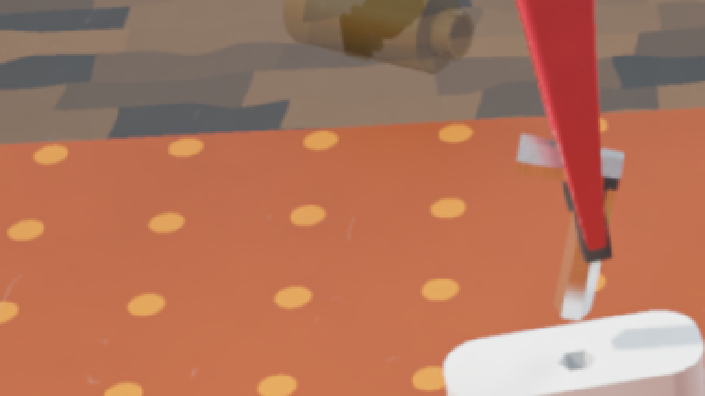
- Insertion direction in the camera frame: [0.04, 0.79, 0.61]
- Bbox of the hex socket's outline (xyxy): [559, 348, 595, 370]
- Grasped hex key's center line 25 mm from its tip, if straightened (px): (563, 226)
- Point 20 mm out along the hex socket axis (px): (571, 296)
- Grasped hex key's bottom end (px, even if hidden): (571, 307)
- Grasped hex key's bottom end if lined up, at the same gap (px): (572, 311)
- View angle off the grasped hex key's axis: 36 degrees
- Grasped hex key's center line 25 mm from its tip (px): (584, 248)
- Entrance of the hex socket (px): (577, 359)

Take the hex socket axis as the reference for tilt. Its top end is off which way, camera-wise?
Toward the camera.

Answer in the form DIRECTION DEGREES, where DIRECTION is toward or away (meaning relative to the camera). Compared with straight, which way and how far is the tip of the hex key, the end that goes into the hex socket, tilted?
away 19

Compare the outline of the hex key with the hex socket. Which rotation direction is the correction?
Counterclockwise
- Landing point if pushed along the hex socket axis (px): (576, 355)

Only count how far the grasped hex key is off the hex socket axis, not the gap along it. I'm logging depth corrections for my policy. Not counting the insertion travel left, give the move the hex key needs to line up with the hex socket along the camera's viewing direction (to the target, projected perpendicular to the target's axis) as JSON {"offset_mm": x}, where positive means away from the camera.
{"offset_mm": -1.9}

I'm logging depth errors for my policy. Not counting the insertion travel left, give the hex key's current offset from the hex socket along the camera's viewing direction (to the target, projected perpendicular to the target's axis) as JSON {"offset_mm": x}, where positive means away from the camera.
{"offset_mm": 1.9}

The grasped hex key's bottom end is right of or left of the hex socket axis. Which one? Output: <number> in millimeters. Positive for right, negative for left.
-0.1

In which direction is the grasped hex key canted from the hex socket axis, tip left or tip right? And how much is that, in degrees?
Left, 10 degrees

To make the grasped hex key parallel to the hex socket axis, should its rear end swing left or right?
Left
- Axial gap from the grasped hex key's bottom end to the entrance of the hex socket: 15.4 mm
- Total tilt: 22 degrees
